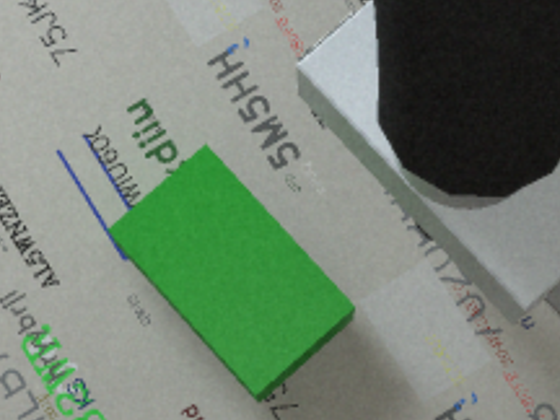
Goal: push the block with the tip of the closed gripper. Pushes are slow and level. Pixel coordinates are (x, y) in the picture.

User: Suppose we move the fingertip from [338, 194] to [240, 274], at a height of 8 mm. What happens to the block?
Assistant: It slides along with almost no turn.
